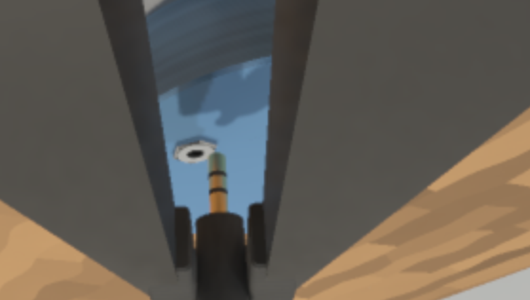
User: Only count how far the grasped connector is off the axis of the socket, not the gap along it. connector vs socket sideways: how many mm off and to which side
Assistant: 4.1 mm, right
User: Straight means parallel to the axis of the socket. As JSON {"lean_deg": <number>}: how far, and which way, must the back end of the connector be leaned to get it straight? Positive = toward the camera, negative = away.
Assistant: {"lean_deg": -3}
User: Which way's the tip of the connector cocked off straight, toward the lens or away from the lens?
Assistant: Away
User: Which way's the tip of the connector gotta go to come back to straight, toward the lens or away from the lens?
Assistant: Toward
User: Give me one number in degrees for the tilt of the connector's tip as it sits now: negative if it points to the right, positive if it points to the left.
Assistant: -6°
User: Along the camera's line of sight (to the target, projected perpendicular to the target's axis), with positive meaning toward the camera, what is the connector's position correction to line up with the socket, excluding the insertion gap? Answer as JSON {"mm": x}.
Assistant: {"mm": -6.3}
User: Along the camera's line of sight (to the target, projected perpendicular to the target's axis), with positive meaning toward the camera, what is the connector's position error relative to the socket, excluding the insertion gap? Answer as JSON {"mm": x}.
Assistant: {"mm": 6.3}
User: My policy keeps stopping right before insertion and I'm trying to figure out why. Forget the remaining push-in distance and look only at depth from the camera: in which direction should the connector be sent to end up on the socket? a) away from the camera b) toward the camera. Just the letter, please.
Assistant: a
